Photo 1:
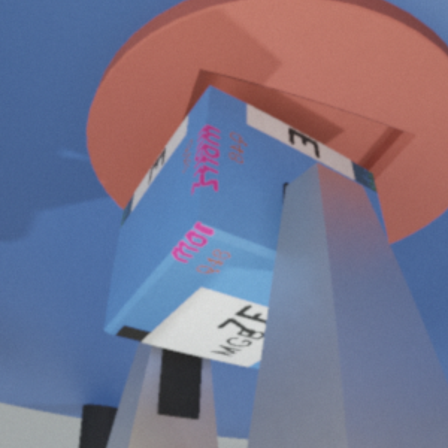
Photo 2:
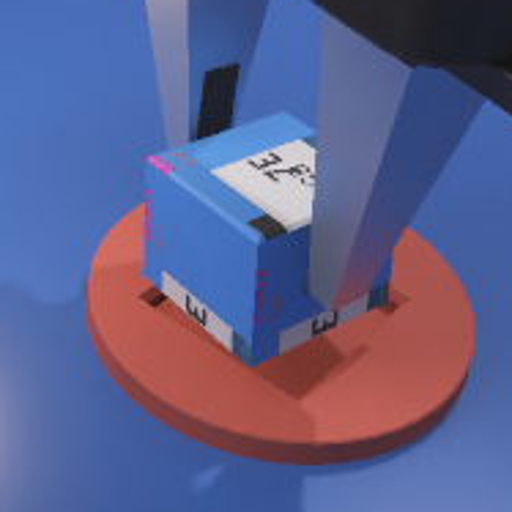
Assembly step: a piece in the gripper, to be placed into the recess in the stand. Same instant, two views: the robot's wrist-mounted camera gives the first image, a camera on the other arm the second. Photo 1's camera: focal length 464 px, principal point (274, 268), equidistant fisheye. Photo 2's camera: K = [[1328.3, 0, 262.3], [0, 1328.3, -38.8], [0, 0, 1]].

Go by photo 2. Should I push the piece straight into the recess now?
No. Swing the piece's tail end 5 degrees right and 4 degrees to the near side, pivoting on its leading end. Twist it 15 degrees counterclockwise, as seen from its tail end. Move the piece 2.9 mm right and 5.6 mm to the far side. Then guide it straight in.
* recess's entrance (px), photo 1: (274, 170)
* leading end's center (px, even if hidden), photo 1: (243, 186)
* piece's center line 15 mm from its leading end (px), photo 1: (243, 251)
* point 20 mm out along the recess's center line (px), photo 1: (273, 258)
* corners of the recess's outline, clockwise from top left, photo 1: (207, 78), (405, 137), (318, 233), (165, 201)
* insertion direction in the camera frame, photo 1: [0.01, -0.89, 0.45]
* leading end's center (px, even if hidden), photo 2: (264, 291)
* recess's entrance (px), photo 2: (277, 298)
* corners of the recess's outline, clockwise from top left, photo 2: (148, 297), (258, 217), (402, 299), (300, 394)
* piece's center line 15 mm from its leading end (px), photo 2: (268, 227)
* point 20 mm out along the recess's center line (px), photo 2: (292, 220)
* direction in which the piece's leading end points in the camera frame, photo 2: [-0.06, 0.93, 0.37]
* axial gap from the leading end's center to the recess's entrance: 5.6 mm
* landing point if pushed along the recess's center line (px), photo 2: (260, 313)
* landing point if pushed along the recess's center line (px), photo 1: (244, 163)
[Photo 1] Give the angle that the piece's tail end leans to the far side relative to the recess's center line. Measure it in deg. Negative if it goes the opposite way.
-6
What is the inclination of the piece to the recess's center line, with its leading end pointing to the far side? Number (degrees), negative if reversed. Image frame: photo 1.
6
